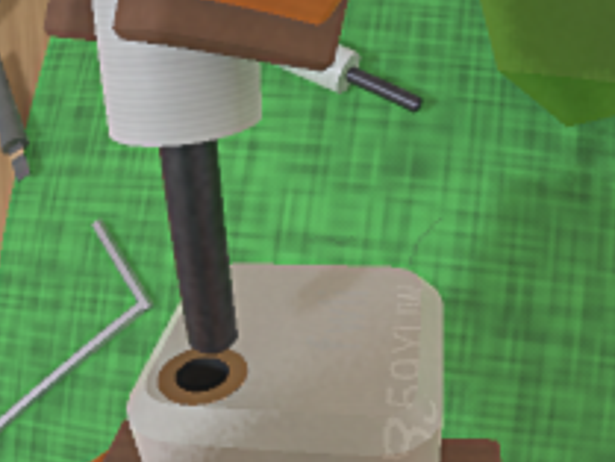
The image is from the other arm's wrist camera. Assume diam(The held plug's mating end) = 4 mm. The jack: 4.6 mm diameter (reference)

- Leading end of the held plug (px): (213, 344)
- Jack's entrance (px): (202, 374)
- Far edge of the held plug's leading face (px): (211, 334)
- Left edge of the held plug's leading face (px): (196, 347)
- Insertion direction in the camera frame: [0.02, 0.80, 0.60]
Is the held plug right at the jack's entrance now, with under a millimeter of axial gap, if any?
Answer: No
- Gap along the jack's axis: 2.8 mm
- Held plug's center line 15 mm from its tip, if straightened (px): (183, 164)
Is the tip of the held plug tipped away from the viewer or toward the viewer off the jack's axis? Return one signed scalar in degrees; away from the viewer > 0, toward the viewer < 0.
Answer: 0
